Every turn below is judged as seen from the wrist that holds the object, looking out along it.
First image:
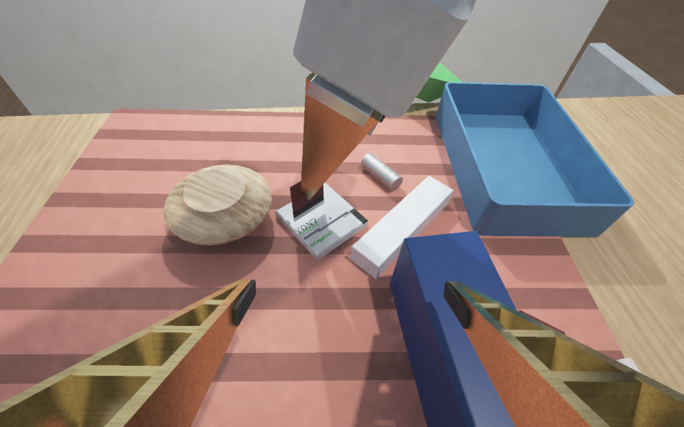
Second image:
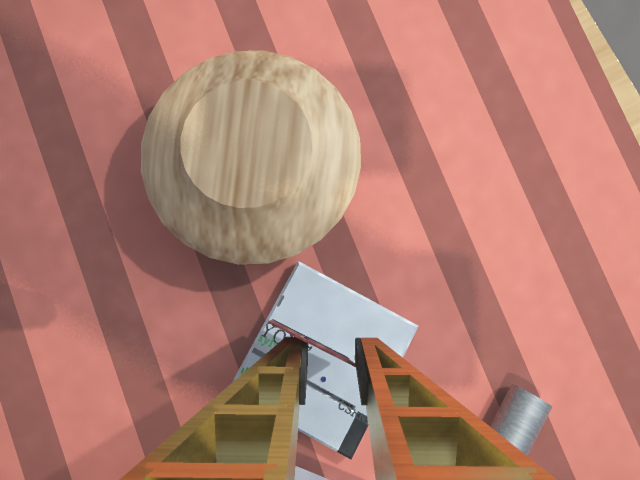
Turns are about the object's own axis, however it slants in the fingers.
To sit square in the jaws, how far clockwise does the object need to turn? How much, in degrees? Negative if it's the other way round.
-26

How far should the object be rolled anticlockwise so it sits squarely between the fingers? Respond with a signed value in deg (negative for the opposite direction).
+26

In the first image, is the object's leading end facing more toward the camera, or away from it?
away
